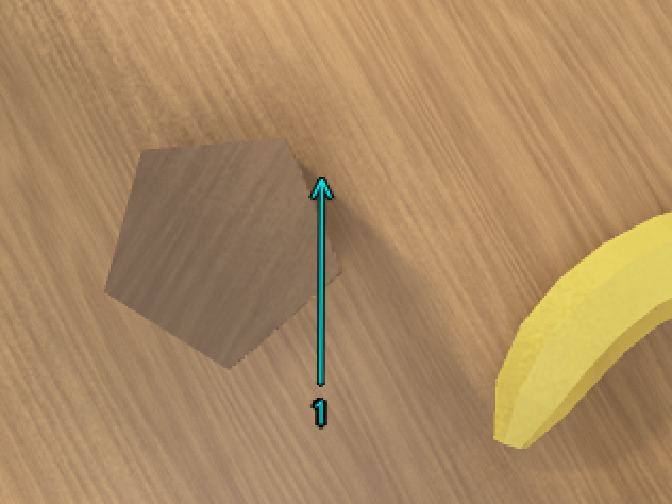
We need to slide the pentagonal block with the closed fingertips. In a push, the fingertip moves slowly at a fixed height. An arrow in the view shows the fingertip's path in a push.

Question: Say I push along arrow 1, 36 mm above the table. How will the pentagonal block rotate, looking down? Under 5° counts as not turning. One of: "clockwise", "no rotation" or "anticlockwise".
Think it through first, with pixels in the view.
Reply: The push goes from (320, 383) to (321, 179).
In the view, it goes mostly up.
The center of mass is at (230, 245). Projected to the push's height, it's at (224, 244).
The push's line passes right of the center of mass.
Pushing up, right of the center of mass, turns it counterclockwise.
Answer: anticlockwise
